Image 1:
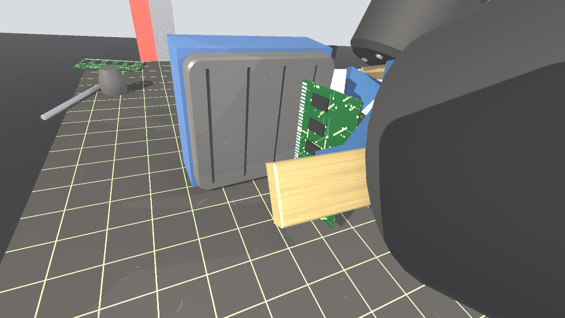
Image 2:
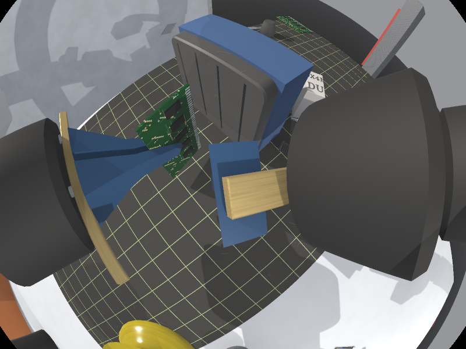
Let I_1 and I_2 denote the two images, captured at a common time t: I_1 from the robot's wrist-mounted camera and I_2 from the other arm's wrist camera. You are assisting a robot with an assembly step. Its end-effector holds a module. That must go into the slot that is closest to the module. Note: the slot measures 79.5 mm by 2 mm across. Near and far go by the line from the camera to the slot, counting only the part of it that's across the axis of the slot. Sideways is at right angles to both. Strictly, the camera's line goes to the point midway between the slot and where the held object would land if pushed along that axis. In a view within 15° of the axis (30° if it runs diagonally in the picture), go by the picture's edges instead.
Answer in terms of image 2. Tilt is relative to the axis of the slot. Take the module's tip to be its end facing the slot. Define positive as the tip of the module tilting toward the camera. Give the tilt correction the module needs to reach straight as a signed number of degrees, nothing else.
9

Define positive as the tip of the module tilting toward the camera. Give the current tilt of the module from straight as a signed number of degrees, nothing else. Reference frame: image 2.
-9

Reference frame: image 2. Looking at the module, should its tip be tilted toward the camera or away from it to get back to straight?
toward

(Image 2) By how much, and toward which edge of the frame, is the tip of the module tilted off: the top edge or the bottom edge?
6° toward the top edge

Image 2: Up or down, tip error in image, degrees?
Up 6°
